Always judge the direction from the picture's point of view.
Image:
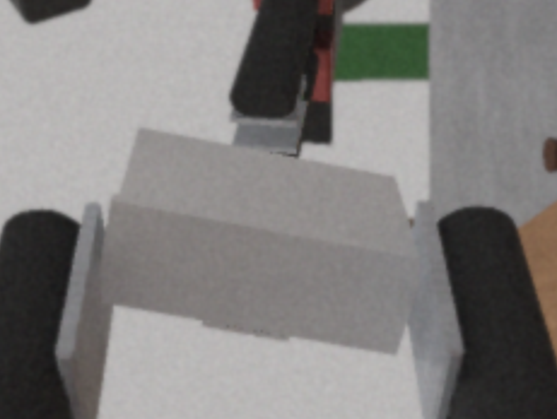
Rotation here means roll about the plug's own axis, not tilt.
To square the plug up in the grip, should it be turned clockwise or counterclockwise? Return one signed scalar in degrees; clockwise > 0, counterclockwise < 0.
-13
